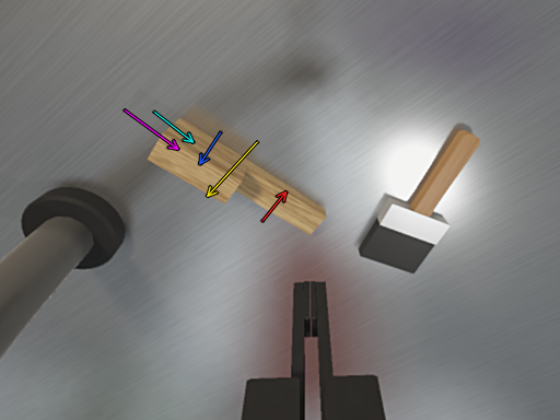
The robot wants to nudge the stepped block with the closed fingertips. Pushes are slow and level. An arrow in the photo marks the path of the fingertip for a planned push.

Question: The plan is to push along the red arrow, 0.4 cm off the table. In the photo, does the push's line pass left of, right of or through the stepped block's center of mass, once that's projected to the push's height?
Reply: Right of it

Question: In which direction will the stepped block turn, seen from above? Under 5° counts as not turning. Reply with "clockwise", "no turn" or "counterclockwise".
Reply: counterclockwise
